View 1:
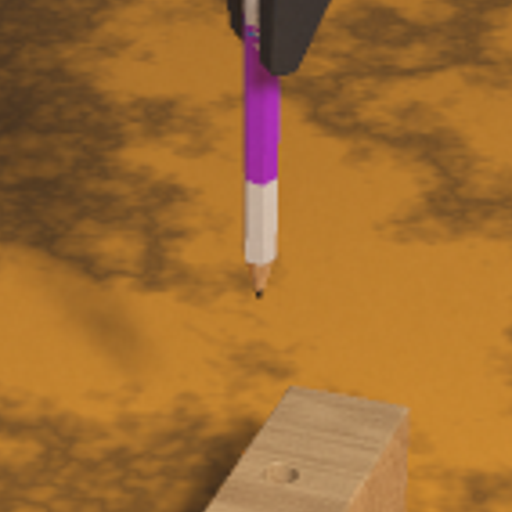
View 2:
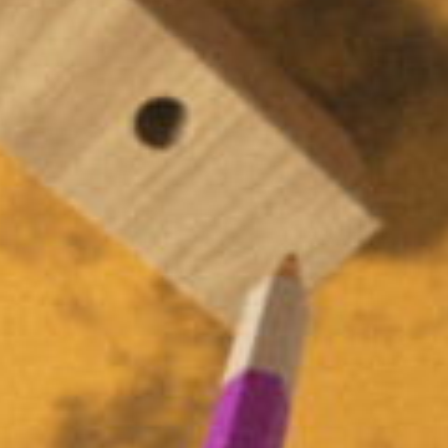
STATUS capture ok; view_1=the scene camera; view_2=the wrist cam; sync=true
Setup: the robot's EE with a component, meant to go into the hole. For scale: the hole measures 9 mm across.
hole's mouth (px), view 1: [280, 473]
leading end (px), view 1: [259, 298]
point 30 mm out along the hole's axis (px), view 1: [280, 366]
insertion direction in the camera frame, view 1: [0.02, 0.75, 0.66]
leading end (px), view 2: [291, 255]
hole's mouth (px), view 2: [163, 124]
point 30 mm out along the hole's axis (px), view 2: [179, 215]
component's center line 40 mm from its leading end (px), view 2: [254, 404]
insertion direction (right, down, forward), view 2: [-0.11, -0.64, 0.76]
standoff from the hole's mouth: 0.041 m
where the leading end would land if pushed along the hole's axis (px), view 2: [253, 126]
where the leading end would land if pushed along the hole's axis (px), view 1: [260, 444]

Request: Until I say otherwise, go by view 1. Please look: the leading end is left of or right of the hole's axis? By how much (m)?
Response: left, 0.005 m

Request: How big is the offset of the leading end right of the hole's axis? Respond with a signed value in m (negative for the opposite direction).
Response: -0.005

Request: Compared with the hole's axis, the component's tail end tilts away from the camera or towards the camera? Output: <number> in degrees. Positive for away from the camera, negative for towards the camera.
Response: -16

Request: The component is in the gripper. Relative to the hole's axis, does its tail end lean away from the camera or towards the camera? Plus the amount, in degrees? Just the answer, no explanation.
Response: towards, 16 degrees

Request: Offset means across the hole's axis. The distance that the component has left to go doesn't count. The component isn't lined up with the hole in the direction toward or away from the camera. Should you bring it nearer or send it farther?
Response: Nearer

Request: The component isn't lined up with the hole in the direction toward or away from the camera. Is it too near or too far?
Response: Too far

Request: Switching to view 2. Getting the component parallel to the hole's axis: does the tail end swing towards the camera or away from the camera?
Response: away
